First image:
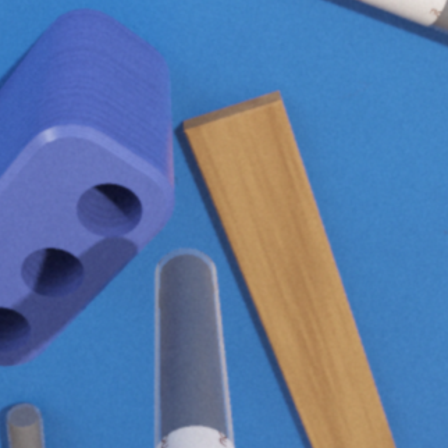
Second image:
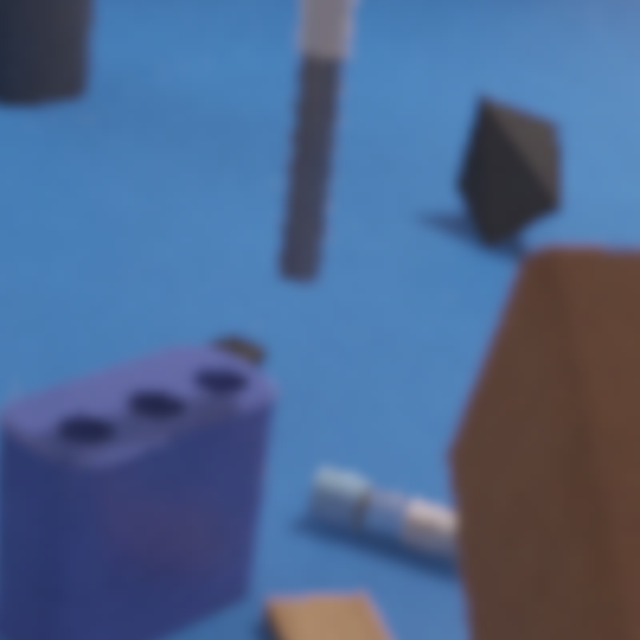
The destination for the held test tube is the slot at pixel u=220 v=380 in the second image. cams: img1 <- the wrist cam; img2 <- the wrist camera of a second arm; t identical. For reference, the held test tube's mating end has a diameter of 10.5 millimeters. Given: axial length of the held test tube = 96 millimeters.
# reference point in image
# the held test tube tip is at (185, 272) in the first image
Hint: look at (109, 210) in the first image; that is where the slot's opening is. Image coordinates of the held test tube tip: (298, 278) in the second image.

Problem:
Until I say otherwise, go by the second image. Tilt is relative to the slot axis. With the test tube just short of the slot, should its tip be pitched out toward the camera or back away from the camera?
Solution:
Back away from the camera

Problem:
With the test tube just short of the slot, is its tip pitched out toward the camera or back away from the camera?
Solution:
Out toward the camera

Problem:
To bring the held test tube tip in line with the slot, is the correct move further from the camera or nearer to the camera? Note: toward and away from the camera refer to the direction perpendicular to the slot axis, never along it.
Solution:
nearer

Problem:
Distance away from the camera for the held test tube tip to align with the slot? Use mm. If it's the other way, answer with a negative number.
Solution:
-3.5
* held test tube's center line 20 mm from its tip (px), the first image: (188, 337)
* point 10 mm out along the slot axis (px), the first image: (107, 241)
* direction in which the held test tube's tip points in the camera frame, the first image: [-0.02, -0.49, 0.87]
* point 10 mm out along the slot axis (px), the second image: (225, 338)
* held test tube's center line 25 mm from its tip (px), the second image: (311, 162)
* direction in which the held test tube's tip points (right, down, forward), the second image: [-0.07, 0.95, 0.29]
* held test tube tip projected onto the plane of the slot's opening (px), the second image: (285, 380)
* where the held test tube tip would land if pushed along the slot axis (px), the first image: (181, 193)
